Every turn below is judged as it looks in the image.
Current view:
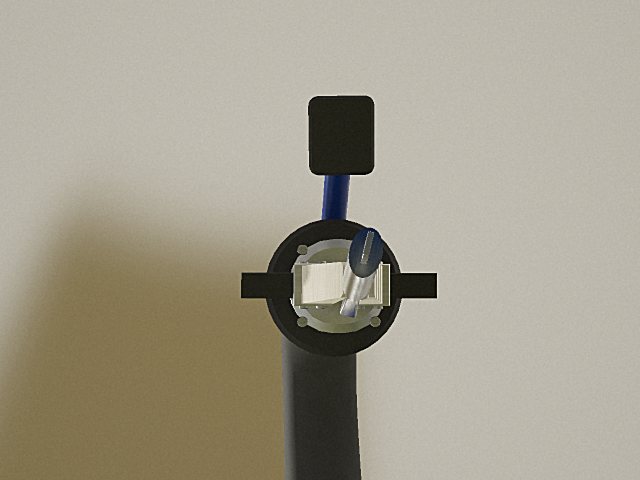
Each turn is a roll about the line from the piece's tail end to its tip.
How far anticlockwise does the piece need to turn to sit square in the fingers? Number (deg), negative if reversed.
14
